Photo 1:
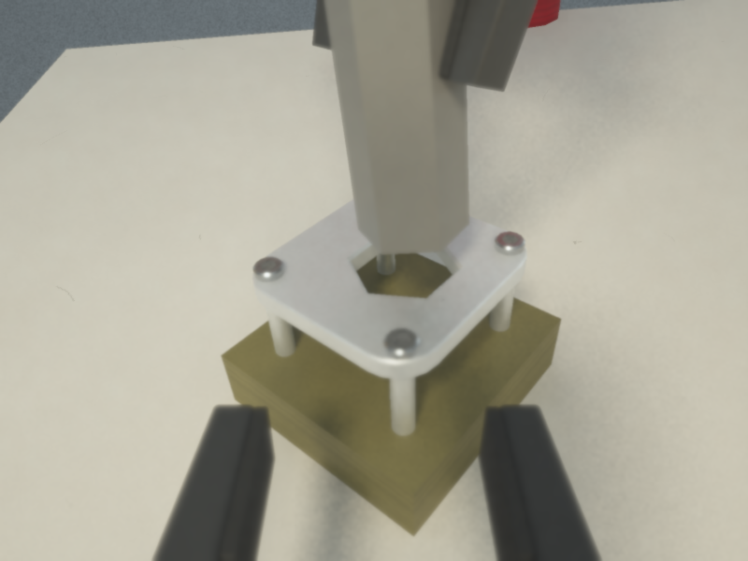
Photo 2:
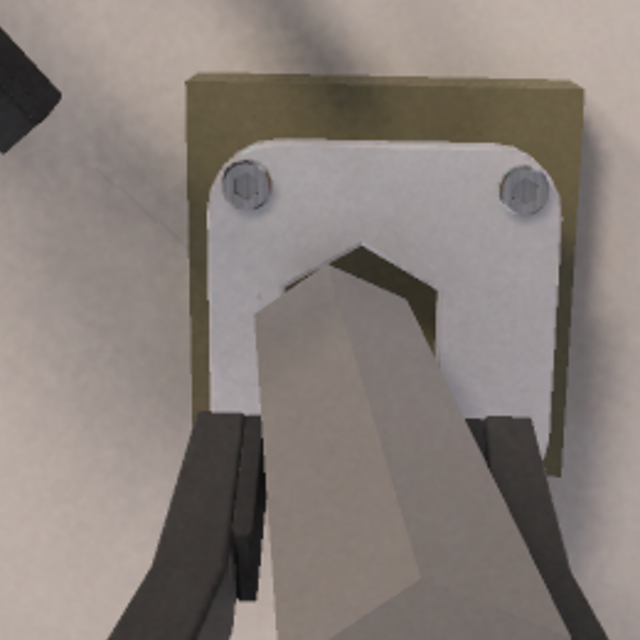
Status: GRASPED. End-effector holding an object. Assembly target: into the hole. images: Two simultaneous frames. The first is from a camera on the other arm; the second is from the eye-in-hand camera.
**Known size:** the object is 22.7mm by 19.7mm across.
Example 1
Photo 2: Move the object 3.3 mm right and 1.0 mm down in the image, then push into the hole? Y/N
No. Swing the object's tail end 6° left, pivoting on its tip. Roll it 5° clockwise, as seen from its tail end. Then make that move, and push it straight in.
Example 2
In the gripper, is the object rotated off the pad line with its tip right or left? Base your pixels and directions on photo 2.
Left
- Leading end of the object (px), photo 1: (413, 226)
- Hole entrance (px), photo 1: (403, 262)
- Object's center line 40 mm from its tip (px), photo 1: (395, 16)
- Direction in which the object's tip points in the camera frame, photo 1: [0.11, 0.81, 0.58]
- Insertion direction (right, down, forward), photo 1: [0.04, 0.76, 0.64]
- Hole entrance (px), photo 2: (360, 333)
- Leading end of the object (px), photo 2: (334, 349)
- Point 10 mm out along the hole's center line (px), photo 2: (359, 353)
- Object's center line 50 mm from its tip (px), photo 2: (373, 502)
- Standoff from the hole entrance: 11.5 mm
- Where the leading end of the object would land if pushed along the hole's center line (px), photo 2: (336, 326)
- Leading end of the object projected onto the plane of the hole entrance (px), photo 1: (413, 270)
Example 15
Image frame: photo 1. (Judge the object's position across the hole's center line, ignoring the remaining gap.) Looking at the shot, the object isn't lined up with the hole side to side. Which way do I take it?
Left
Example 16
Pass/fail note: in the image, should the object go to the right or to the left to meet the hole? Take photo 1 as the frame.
To the left
